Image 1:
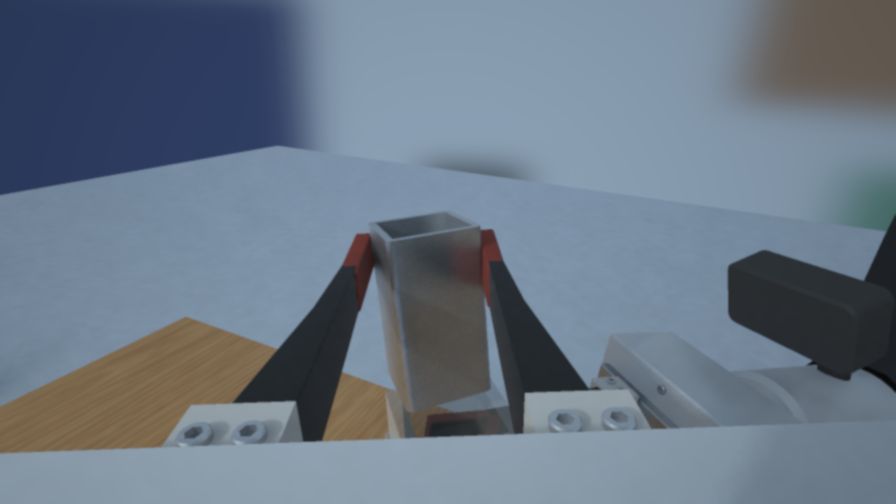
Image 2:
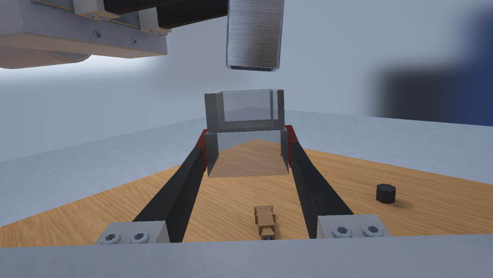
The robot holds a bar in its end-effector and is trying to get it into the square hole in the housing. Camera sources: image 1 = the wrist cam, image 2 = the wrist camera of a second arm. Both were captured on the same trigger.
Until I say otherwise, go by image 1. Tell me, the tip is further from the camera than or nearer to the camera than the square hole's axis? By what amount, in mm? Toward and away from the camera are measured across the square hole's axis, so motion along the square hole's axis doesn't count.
3 mm further
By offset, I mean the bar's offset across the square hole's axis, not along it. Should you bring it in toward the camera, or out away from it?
In toward the camera
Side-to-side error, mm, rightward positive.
-5 mm
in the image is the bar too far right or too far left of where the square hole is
too far left
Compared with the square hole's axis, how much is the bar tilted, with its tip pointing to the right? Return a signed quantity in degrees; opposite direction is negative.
3
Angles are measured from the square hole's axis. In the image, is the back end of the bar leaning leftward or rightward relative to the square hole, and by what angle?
Leftward, 3°
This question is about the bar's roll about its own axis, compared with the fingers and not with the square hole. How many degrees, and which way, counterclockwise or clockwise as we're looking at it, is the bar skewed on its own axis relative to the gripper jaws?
19 degrees counterclockwise
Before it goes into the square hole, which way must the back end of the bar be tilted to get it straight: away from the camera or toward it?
The back end must be tilted 6° toward the camera.
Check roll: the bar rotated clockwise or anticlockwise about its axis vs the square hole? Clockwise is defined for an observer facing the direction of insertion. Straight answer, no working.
Anticlockwise
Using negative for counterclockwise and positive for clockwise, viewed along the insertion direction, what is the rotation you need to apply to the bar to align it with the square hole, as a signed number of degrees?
+2°
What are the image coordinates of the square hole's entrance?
(452, 413)
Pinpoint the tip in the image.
(437, 379)
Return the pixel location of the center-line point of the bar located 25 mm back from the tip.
(430, 315)
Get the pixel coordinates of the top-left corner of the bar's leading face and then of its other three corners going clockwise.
(387, 370), (461, 351), (493, 389), (407, 413)
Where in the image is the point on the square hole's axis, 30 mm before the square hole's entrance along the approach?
(450, 342)
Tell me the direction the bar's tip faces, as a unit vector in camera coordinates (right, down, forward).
[0.08, 0.95, 0.28]
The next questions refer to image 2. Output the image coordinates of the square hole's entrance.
(245, 90)
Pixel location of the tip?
(251, 68)
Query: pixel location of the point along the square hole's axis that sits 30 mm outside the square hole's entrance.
(242, 37)
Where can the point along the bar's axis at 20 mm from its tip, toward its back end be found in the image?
(253, 33)
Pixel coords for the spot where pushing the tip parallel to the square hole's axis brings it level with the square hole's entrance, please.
(252, 90)
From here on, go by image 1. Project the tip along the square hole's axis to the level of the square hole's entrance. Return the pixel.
(438, 407)
